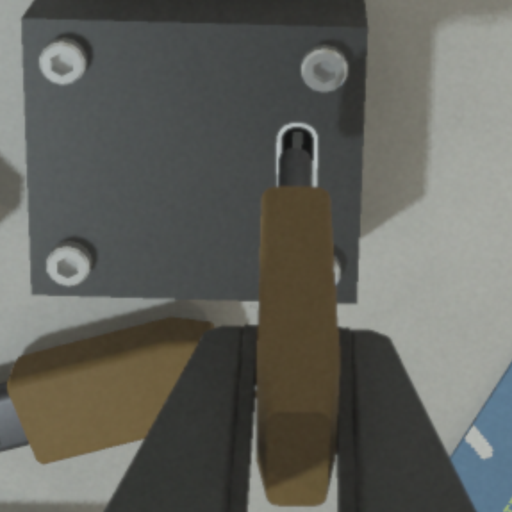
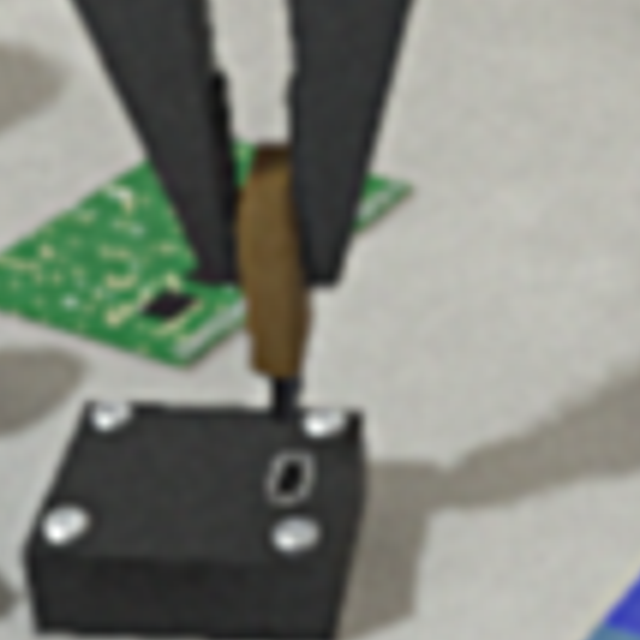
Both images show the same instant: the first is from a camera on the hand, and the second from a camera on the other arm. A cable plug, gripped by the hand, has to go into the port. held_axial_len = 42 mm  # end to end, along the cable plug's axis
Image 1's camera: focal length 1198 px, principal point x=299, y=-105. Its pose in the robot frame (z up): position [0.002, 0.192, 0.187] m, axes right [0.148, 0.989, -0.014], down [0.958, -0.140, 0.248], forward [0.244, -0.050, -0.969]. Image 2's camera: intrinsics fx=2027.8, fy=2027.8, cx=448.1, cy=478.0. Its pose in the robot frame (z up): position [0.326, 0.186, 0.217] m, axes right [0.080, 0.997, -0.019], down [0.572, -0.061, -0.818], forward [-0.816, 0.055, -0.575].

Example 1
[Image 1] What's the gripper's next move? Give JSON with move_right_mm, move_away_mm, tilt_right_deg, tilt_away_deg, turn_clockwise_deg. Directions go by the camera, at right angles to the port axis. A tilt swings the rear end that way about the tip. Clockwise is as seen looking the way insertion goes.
{"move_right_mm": 0.3, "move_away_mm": 3.2, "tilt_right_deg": -2, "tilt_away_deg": -7, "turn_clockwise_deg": 0}
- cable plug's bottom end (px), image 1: x=294, y=183
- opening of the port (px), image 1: x=296, y=164
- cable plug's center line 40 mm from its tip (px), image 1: x=297, y=441
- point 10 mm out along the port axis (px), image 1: x=295, y=201
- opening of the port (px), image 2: x=290, y=478
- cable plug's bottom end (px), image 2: x=287, y=402
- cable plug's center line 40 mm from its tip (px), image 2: x=271, y=177
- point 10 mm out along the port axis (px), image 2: x=286, y=423
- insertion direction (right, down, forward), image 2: [0.02, 0.82, 0.58]
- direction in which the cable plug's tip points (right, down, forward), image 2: [0.00, 0.74, 0.68]
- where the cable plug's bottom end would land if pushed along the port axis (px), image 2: x=292, y=466
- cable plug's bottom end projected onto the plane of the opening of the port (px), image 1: x=295, y=142
